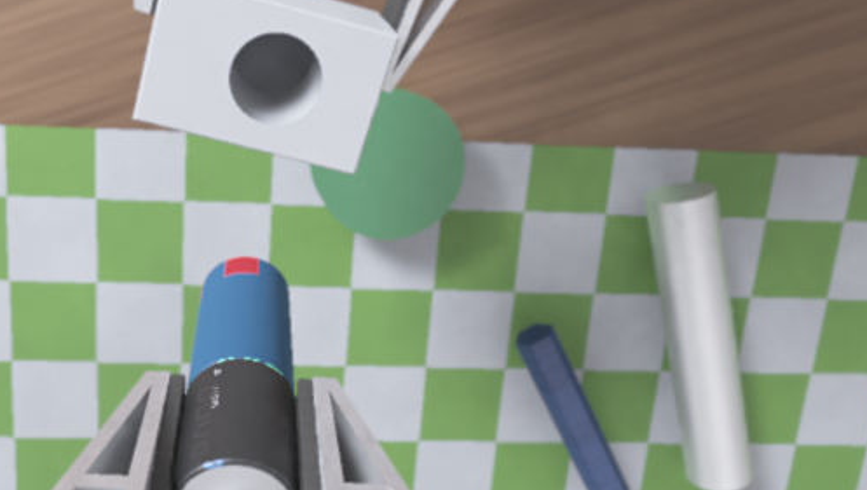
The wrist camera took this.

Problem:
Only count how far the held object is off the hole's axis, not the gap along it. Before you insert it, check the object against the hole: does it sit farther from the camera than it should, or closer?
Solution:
Farther
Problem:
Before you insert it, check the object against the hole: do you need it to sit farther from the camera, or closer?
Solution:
Closer
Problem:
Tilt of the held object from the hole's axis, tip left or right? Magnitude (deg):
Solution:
1° right
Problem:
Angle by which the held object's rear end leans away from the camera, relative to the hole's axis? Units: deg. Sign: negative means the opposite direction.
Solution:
+1
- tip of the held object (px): [245, 294]
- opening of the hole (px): [275, 79]
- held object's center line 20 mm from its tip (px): [242, 362]
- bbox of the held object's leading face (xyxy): [201, 255, 289, 332]
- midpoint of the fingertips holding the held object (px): [239, 415]
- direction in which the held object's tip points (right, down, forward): [-0.01, -0.40, 0.92]
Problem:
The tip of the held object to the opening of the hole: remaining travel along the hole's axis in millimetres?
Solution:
Unclear when looking along the axis: about 19 to 35 mm. A side view would help.
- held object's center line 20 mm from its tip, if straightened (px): [244, 360]
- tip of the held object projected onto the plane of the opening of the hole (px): [247, 225]
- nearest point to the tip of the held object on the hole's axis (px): [280, 122]
